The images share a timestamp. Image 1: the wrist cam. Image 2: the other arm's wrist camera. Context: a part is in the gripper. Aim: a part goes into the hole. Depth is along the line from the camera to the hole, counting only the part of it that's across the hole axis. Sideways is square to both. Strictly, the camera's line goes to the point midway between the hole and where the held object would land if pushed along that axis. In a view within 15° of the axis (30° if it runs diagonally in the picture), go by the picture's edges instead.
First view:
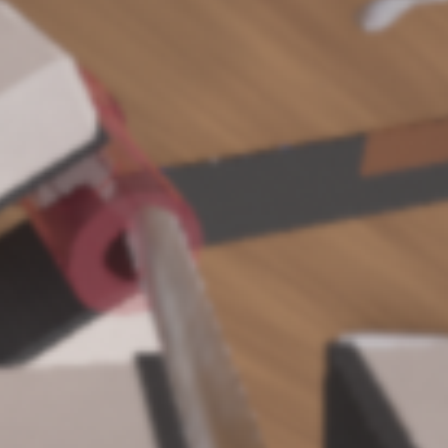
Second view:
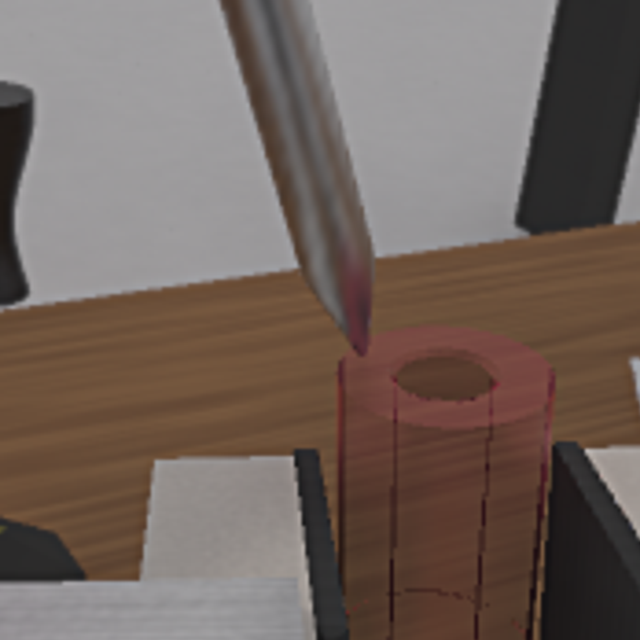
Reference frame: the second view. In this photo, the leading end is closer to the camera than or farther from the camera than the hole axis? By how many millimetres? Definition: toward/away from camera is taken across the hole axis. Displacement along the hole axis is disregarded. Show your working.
The second view: leading end at (362, 353), hole at (444, 372)
The first view: leading end at (144, 205), hole at (136, 255)
Let g be the gap along the axis, d the offset away from the second view's camera, and s the offset to the right in the second view
s ≈ -5.5 mm
In the second view it looks 1.1 mm out along the axis: 0.88 g + 0.47 d + 0.02 s = 1.1
In the first view it looks 3.6 mm across the axis (right is positive): 0.95 d - 0.3 s = 3.6
Solving: g = 0.3 mm, d = 2.1 mm
Final answer: farther, 2.1 mm
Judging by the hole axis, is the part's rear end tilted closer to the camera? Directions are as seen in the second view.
yes
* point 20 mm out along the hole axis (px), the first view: (217, 367)
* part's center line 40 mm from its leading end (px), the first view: (210, 400)
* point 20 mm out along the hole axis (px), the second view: (457, 78)
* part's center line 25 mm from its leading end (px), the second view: (270, 22)
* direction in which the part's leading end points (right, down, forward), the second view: [0.29, 0.78, 0.55]
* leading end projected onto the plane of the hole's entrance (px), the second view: (362, 356)
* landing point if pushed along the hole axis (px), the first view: (143, 204)
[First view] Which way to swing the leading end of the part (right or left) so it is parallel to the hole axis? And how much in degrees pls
left, 7 degrees
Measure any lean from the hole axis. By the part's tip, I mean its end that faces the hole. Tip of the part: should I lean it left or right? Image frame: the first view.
Left.
